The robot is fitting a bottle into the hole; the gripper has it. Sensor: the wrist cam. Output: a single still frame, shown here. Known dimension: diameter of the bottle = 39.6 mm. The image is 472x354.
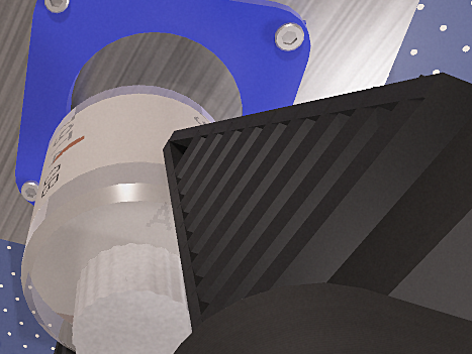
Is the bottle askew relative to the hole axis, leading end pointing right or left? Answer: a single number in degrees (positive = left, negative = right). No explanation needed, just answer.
8
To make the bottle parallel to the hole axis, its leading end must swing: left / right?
Right
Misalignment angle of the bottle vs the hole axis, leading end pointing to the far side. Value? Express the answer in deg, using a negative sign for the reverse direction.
-2
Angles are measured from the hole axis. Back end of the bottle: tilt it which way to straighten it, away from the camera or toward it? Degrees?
Toward the camera, 2°
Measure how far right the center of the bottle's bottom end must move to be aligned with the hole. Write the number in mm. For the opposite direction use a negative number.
0.3
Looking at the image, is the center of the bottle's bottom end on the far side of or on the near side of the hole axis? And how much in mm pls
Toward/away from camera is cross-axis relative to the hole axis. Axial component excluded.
Far side, 3.2 mm
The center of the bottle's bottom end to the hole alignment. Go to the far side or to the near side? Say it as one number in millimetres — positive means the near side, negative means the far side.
3.2
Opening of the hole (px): (150, 119)
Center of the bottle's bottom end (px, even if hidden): (134, 165)
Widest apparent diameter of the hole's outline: 176 px
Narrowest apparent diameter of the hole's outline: 163 px
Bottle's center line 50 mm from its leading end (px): (136, 311)
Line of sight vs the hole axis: 21°
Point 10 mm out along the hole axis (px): (145, 134)
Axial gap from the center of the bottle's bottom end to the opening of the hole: 21.6 mm
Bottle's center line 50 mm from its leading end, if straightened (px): (93, 291)
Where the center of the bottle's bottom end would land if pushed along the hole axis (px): (145, 130)
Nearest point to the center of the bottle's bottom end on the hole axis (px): (139, 153)
